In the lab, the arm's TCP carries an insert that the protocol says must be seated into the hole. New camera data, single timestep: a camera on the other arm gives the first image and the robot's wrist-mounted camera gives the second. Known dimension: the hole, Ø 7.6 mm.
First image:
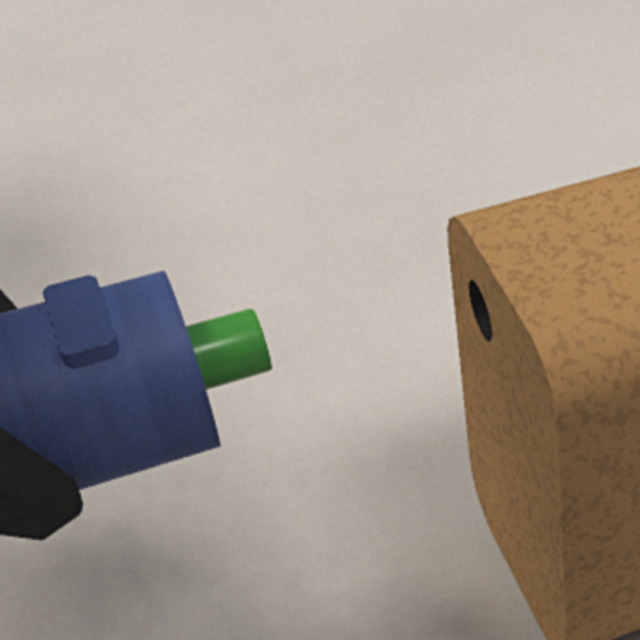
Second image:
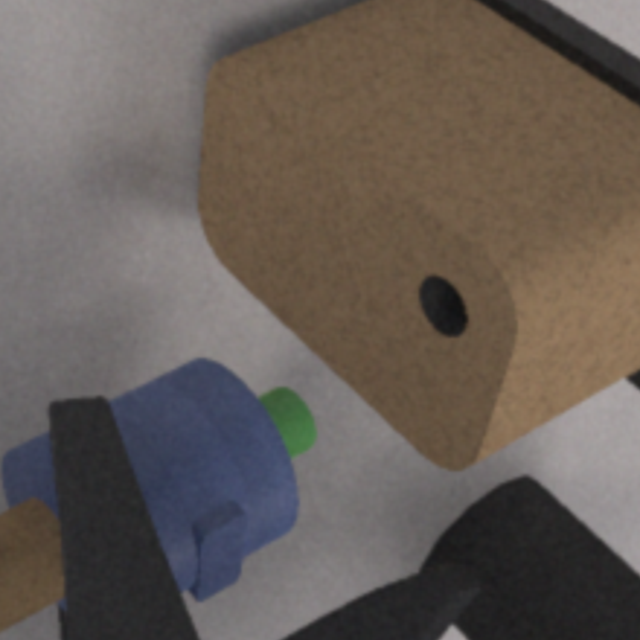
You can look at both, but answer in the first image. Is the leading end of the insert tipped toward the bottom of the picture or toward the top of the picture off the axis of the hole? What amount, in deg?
0°
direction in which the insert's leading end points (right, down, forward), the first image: [0.89, -0.29, 0.36]
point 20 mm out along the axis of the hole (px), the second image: (302, 378)
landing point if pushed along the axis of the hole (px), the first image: (475, 278)
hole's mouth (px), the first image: (480, 310)
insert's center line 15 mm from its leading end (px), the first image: (121, 379)
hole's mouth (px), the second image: (442, 306)
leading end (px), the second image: (294, 416)
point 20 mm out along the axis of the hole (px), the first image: (312, 360)
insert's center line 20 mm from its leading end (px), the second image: (134, 501)
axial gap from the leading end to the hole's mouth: 24.7 mm
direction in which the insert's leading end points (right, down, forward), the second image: [0.84, -0.41, 0.35]
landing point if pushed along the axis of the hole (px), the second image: (472, 323)
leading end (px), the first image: (262, 339)

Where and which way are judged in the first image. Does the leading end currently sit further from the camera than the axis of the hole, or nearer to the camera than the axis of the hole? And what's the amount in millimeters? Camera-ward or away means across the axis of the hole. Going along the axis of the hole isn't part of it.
nearer, 2.2 mm
